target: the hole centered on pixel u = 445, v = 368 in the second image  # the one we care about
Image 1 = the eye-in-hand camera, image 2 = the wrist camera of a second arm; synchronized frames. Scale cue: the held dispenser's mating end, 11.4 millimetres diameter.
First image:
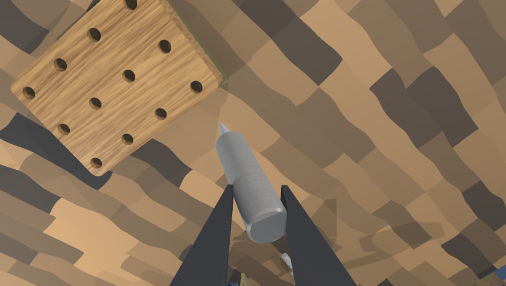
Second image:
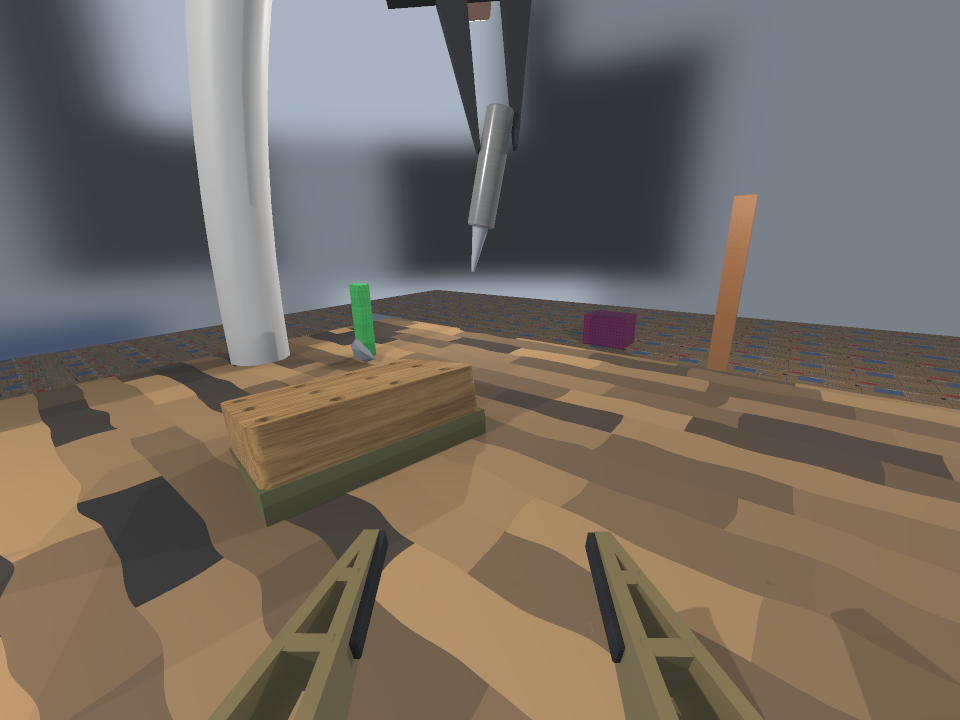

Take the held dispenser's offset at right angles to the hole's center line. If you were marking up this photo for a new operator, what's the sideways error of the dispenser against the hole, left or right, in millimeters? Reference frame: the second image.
Right, 31 mm
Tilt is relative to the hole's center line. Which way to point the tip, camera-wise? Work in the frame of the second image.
Toward the camera.
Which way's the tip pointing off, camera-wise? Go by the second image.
Away from the camera.
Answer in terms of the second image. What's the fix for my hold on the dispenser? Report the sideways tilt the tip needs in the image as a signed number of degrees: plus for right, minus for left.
18°
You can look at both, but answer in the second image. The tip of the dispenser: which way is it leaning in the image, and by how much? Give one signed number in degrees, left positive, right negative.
18°
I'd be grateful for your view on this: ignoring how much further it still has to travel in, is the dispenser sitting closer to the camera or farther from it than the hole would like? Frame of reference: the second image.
closer
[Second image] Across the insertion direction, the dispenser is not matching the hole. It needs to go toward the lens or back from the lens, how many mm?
Back from the lens, 14 mm.
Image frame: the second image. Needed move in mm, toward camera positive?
-14 mm
